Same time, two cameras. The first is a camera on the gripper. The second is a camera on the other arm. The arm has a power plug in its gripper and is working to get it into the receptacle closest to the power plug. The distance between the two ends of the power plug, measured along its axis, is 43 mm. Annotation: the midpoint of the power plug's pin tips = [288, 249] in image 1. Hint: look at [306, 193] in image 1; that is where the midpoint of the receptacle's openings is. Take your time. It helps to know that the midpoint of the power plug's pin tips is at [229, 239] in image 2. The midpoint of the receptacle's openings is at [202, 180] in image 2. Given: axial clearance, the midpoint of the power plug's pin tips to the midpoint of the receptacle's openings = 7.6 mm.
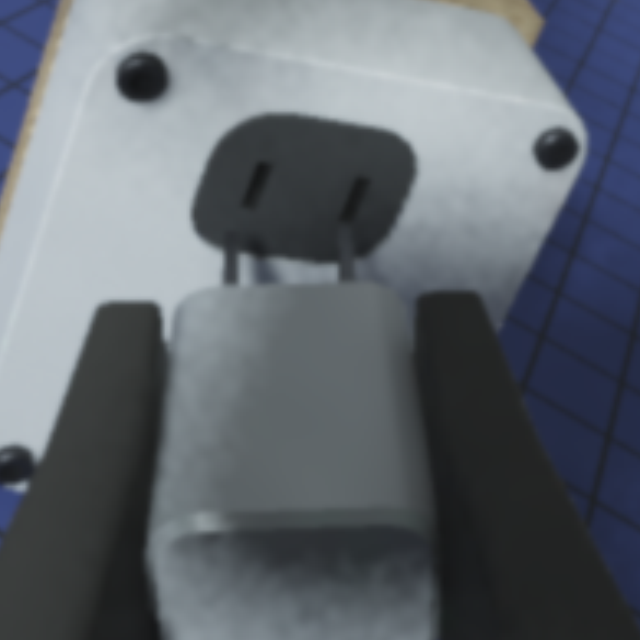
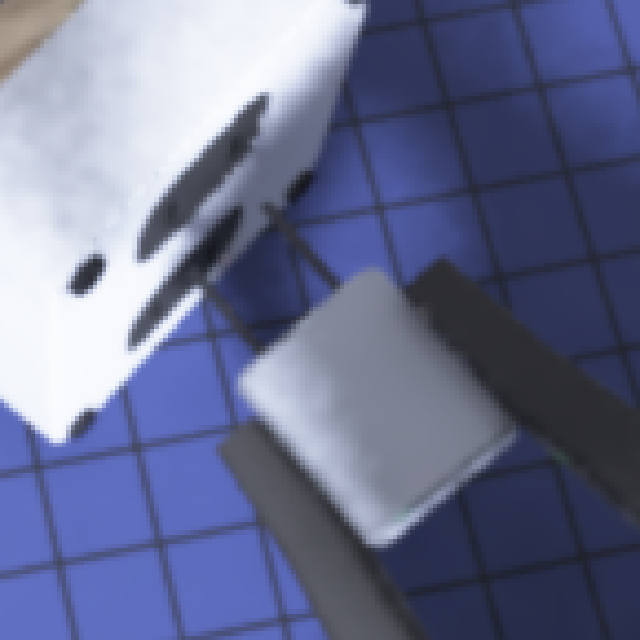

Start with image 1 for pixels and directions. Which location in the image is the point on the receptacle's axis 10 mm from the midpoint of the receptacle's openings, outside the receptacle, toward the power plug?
[325, 250]

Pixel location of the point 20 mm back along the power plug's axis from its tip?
[290, 384]

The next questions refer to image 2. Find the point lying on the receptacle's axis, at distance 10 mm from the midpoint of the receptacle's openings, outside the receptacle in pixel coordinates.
[261, 226]

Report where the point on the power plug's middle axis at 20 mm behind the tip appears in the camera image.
[328, 353]

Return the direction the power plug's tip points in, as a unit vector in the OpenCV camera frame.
[-0.62, -0.77, 0.19]

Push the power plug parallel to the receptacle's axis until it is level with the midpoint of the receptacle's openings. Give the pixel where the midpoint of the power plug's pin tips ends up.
[185, 204]

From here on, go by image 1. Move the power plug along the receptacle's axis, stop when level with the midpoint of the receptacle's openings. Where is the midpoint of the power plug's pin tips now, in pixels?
[275, 205]

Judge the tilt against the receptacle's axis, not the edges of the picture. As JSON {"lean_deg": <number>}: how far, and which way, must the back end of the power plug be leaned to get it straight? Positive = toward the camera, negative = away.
{"lean_deg": -5}

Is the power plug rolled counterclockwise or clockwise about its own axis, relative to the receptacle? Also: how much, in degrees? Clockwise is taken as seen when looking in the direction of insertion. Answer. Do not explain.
20° counterclockwise

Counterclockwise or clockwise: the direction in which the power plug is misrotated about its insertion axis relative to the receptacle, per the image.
counterclockwise

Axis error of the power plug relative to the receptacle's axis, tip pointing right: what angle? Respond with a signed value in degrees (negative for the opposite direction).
+9

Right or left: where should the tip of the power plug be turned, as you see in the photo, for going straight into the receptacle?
left

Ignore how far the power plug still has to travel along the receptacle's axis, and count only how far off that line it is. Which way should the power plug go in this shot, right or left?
It should go right.
